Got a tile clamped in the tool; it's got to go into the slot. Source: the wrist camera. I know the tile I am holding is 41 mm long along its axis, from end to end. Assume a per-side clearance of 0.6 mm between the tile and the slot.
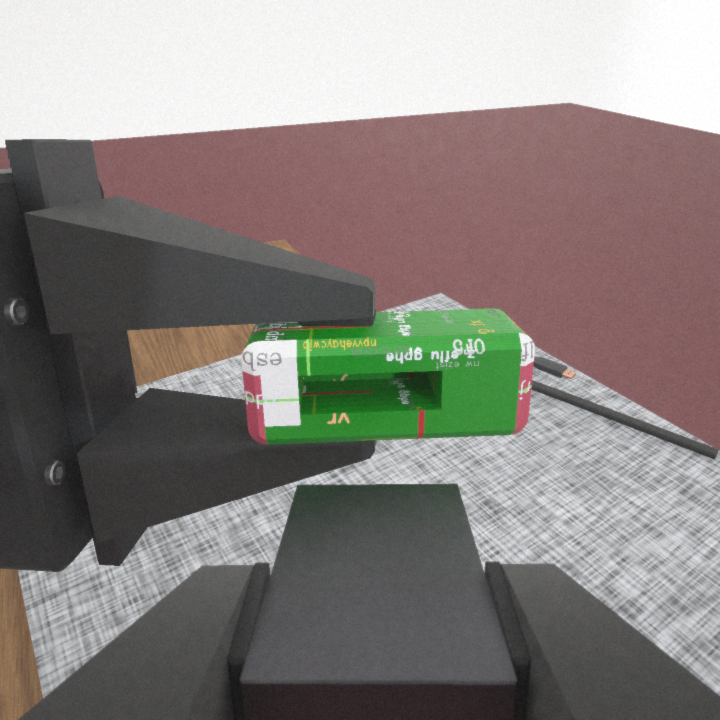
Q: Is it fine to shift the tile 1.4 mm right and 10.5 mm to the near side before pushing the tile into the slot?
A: Not yet. Tilt the tile's tail end 3° right and 7° to the far side, pivoting on its leading end. Then make that move, and slide it straight in.
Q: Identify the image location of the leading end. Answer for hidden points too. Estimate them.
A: (377, 502)
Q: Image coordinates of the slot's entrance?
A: (370, 392)
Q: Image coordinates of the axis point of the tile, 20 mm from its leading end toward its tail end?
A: (377, 578)
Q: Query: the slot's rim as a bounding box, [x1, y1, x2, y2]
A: [297, 370, 442, 414]
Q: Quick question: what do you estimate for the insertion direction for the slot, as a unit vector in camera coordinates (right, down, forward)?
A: [-0.04, -0.35, 0.94]
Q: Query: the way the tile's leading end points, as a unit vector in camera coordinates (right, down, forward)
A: [0.03, -0.24, 0.97]
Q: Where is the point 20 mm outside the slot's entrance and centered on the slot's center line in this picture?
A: (378, 445)
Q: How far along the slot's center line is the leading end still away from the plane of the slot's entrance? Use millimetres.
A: 19.8 mm
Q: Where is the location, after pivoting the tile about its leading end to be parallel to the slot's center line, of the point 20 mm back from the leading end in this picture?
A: (388, 592)
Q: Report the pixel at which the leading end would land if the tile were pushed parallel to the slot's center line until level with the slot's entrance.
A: (369, 443)
